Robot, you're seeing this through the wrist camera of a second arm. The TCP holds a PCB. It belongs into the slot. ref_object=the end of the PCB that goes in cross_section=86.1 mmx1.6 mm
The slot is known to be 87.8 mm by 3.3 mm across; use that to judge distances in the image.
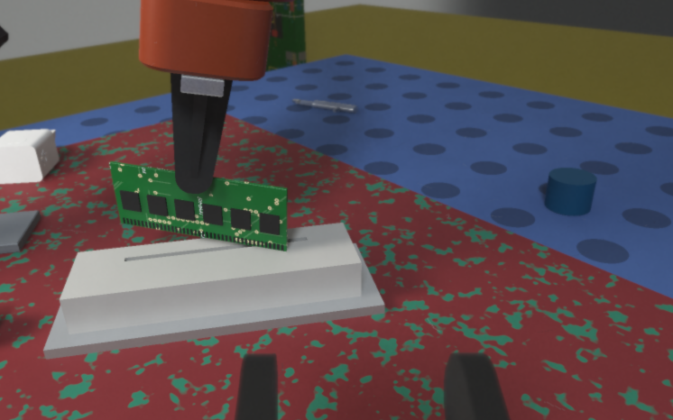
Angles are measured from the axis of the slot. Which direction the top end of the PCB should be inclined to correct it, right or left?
It should be inclined to the left.

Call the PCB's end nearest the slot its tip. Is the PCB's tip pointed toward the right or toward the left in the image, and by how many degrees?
Toward the left, 2°

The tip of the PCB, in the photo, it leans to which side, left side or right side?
left

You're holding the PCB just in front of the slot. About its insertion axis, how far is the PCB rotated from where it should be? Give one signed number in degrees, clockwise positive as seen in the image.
+23°

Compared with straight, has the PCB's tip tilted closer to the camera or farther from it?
Farther from the camera.

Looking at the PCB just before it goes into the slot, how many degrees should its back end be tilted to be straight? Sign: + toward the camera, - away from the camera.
-9°

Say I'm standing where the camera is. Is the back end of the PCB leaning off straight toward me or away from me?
Toward

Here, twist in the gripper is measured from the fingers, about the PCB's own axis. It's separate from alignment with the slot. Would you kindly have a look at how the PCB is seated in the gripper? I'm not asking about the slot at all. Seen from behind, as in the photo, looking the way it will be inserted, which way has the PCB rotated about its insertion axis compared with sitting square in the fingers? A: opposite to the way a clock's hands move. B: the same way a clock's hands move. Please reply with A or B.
B

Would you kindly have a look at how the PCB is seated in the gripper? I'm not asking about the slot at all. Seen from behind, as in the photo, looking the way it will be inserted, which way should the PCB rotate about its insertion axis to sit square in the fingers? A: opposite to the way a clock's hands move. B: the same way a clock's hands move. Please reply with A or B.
A

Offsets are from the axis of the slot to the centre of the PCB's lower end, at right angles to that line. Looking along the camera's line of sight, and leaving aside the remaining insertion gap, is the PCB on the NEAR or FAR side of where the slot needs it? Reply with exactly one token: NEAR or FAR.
FAR

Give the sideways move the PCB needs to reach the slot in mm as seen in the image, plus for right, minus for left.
+6.6 mm

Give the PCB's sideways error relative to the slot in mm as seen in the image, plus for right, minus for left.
-6.6 mm
